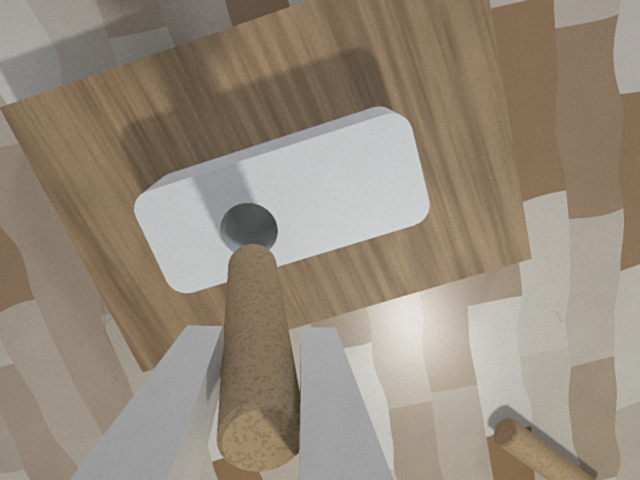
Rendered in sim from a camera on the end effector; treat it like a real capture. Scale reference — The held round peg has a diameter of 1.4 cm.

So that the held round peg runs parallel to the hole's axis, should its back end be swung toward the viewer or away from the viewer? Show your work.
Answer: Leading end at (252, 265)
50 mm back along its center line: (258, 366)
If it were straight, that would be at (225, 369)
The difference has a component of 9.3 px toward the viewer
At about 4.39 px/mm, that's 9.3 / 4.39 = 2.1 mm
Its back end leans asin(2.1 / 50) = 2° that way, so its leading end points away from the viewer
So: Away
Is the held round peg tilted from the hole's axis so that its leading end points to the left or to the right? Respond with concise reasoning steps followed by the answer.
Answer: Leading end at (252, 265)
50 mm back along its center line: (258, 366)
If it were straight, that would be at (225, 369)
The difference has a component of 30.1 px to the right
At about 5.2 px/mm, that's 30.1 / 5.2 = 5.8 mm
Its back end leans asin(5.8 / 50) = 7° that way, so its leading end points to the left
So: Left
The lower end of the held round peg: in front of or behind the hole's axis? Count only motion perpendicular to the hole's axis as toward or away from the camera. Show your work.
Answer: Leading end at (252, 265), hole at (249, 230)
Gap along the axis ≈ 9.5 mm
Pushed straight in, it lands at (255, 253)
Its miss has a component of 20.0 px away from the viewer
Scale that way ≈ 3.01 px/mm
Offset = 20.0 / 3.01 = 6.6 mm
So: Behind
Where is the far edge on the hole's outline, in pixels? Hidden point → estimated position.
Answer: (241, 255)
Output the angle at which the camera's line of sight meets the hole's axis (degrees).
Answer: 20
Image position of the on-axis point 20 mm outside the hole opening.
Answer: (240, 255)
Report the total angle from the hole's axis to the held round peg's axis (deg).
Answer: 7
